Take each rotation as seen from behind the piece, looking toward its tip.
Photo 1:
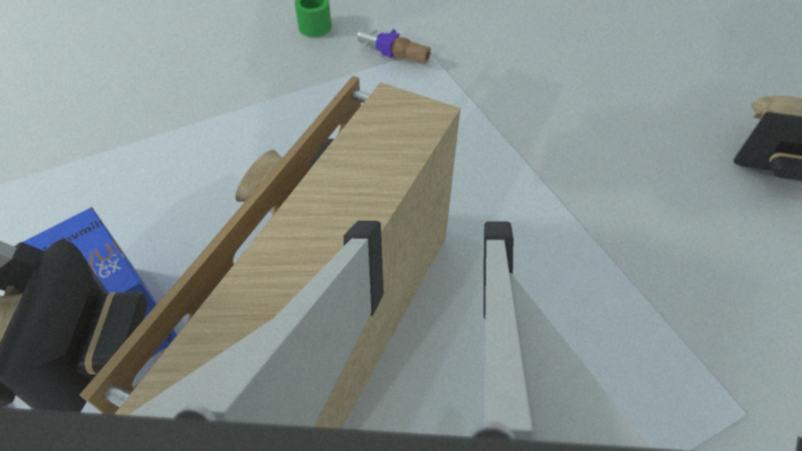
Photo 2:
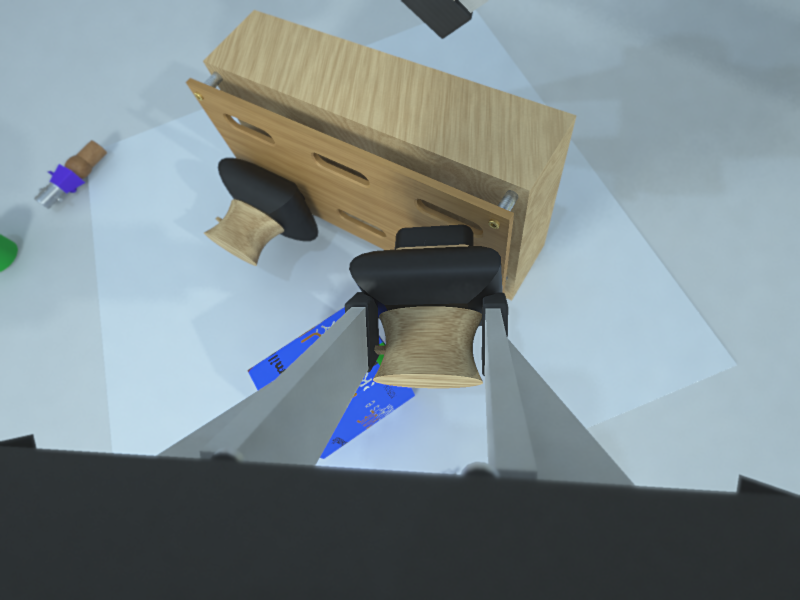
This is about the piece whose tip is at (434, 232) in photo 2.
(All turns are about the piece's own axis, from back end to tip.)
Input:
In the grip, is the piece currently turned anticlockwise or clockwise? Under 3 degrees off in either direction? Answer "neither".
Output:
Anticlockwise
